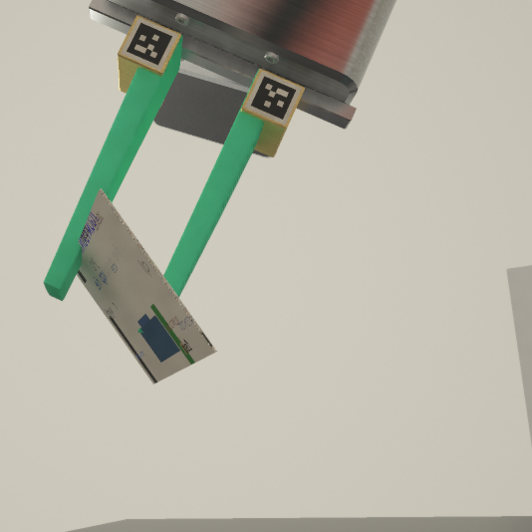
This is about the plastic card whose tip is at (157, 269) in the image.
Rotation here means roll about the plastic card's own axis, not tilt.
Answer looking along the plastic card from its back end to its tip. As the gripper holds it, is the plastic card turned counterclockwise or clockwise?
counterclockwise
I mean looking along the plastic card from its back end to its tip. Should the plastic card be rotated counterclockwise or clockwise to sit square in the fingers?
clockwise
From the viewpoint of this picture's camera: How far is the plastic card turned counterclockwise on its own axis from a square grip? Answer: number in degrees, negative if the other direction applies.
-29
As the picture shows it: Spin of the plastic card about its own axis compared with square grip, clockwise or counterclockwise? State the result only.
clockwise
